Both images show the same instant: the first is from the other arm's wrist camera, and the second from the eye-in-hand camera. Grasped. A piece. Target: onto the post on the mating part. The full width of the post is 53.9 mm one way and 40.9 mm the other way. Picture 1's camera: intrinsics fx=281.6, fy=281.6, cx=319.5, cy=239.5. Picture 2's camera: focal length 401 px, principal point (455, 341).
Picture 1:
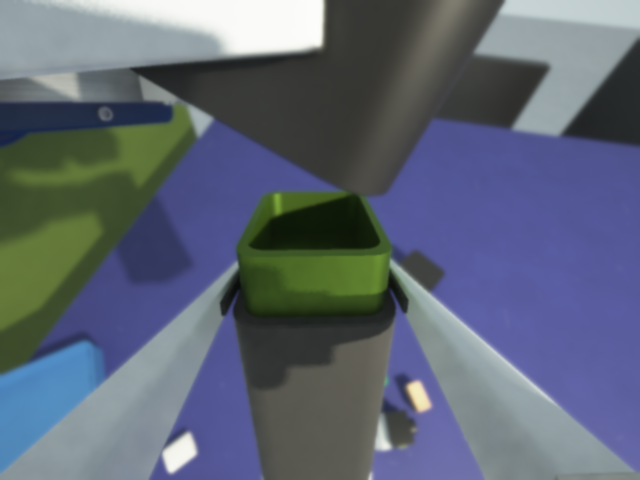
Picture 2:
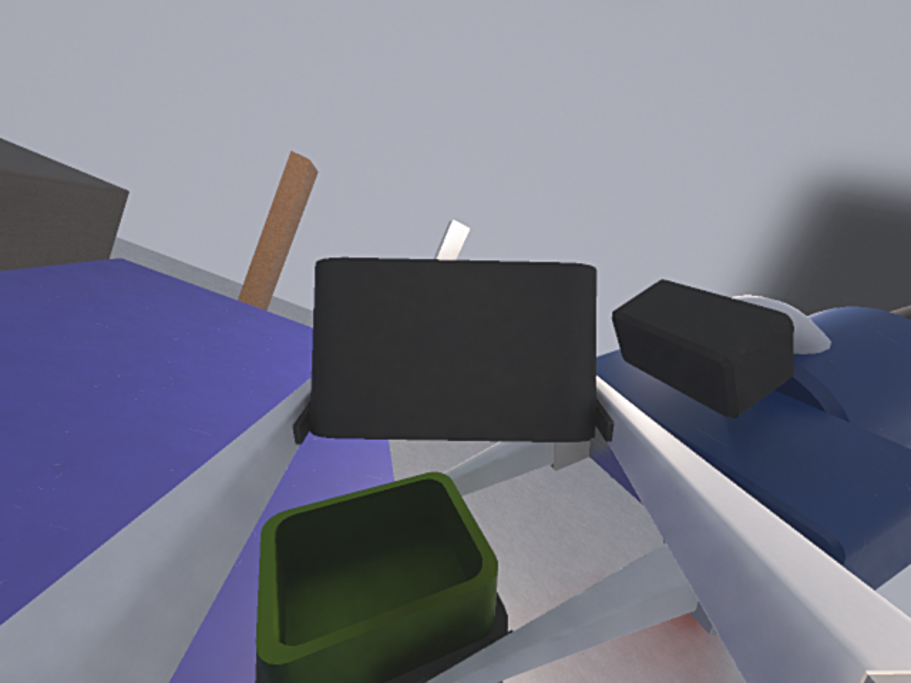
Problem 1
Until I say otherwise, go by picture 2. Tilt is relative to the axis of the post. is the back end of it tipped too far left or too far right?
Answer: right

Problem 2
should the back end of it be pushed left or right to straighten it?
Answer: left

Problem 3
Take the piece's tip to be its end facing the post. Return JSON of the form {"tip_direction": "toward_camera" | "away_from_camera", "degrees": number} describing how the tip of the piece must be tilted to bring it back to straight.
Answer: {"tip_direction": "away_from_camera", "degrees": 24}

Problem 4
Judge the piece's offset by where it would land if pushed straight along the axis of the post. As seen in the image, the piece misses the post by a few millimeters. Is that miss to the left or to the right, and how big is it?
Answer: To the right, 20.2 mm

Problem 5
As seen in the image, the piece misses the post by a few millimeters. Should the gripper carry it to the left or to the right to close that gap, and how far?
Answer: To the left, 20.2 mm

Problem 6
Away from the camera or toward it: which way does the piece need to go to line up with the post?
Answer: toward
